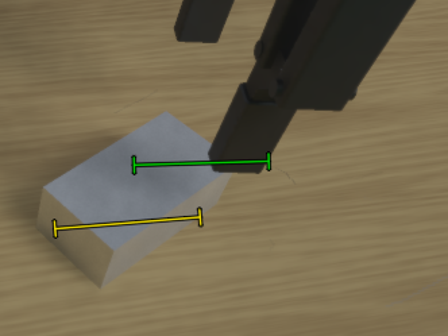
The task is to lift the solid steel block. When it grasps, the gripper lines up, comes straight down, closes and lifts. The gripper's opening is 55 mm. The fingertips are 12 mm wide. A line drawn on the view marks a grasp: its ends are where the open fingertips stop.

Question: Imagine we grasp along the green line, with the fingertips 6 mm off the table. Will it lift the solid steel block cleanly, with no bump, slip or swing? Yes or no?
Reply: No
